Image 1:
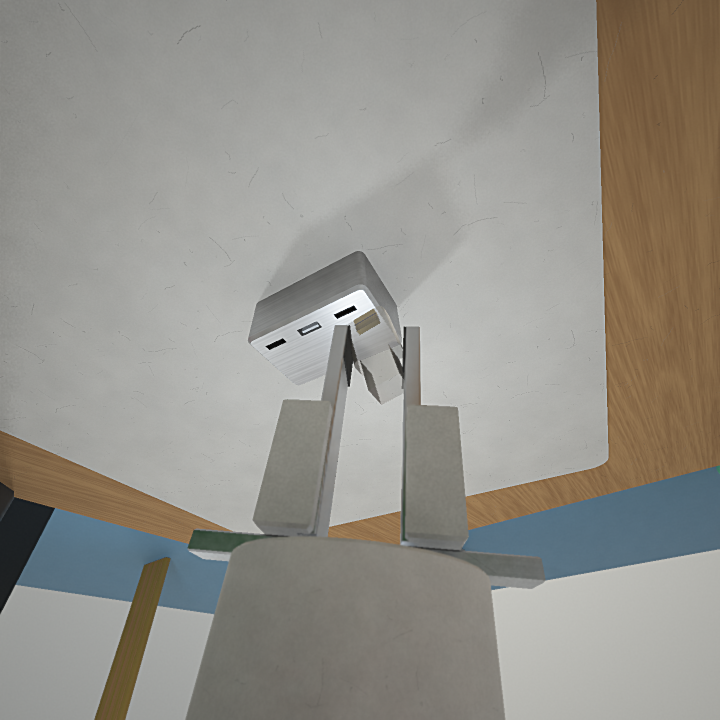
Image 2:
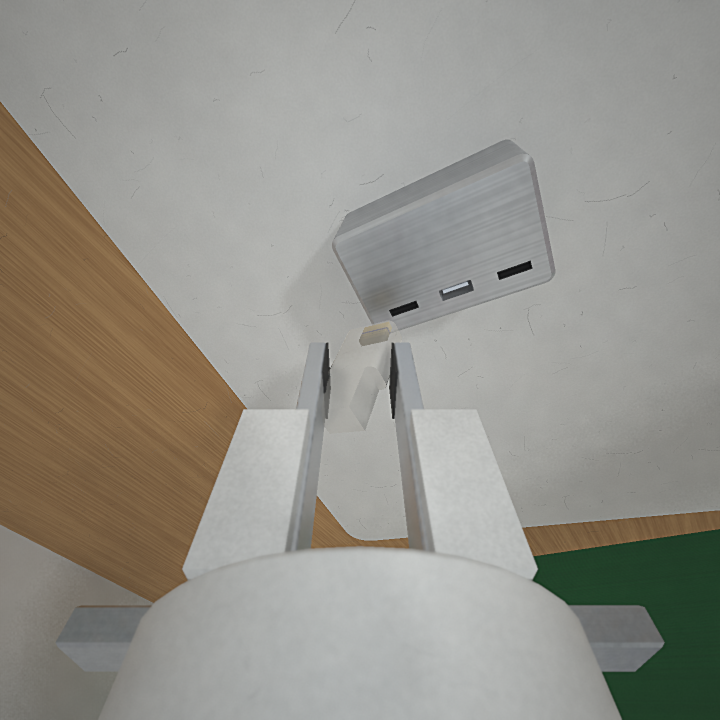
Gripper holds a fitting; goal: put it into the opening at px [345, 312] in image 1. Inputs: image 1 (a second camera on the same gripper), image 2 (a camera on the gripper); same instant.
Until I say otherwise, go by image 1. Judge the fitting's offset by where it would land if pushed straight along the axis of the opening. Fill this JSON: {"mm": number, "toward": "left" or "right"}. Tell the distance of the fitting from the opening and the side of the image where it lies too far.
{"mm": 9.1, "toward": "right"}
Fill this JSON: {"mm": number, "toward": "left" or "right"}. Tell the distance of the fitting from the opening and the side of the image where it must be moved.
{"mm": 9.1, "toward": "left"}
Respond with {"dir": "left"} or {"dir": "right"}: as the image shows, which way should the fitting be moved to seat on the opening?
{"dir": "left"}
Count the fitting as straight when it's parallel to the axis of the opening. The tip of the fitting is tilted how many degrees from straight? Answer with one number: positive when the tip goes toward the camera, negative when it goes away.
-5.1°
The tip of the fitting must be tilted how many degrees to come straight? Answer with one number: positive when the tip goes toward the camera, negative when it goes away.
+5.1°
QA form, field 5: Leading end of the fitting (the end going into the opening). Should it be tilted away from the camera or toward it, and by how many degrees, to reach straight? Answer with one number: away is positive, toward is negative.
-5.1°
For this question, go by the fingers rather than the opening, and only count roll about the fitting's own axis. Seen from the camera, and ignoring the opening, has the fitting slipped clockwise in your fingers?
No
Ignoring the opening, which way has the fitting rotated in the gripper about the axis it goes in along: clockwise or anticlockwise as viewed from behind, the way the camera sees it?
anticlockwise
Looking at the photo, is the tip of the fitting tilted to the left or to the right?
To the left.
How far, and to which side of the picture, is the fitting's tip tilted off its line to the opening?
8.9° to the left
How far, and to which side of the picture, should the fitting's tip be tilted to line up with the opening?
8.9° to the right
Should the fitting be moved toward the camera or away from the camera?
away from the camera
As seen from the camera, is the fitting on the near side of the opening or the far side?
near
